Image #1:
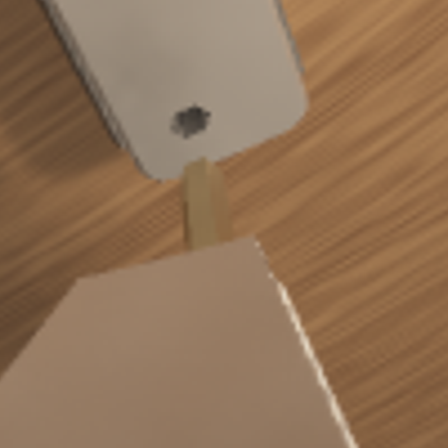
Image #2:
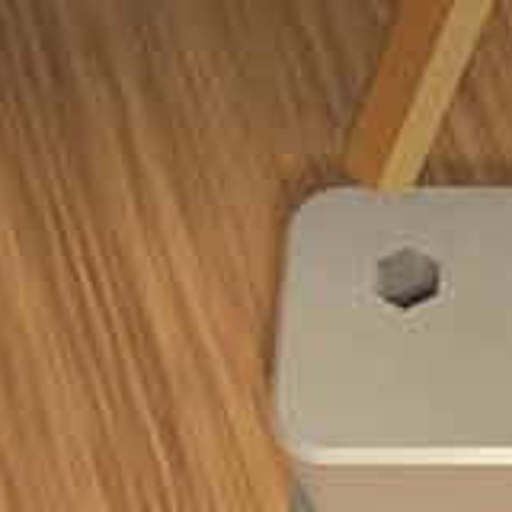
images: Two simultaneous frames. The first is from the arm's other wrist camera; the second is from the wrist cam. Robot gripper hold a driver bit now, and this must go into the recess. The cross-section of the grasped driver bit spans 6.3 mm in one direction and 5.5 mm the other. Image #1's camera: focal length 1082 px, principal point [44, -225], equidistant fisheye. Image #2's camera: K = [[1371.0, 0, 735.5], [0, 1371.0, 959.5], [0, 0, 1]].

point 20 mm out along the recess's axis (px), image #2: [345, 90]
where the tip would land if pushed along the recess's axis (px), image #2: [408, 264]
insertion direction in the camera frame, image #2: [0.00, 0.22, 0.97]
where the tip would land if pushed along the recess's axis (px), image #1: [181, 125]
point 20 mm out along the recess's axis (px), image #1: [226, 216]
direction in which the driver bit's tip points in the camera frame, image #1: [0.10, 0.05, 0.99]

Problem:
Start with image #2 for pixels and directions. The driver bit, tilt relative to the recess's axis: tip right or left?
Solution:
left

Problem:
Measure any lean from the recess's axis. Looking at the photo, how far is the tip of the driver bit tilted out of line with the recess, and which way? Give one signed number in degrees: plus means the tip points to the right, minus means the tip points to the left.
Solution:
-29°
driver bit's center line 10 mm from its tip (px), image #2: [413, 72]
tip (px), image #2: [376, 166]
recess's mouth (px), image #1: [190, 122]
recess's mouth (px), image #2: [407, 278]

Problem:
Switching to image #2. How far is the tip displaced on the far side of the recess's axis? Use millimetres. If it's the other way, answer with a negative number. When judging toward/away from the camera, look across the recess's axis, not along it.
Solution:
1.3

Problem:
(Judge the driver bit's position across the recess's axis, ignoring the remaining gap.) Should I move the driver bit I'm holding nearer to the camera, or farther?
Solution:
I should move it nearer.
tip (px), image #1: [201, 176]
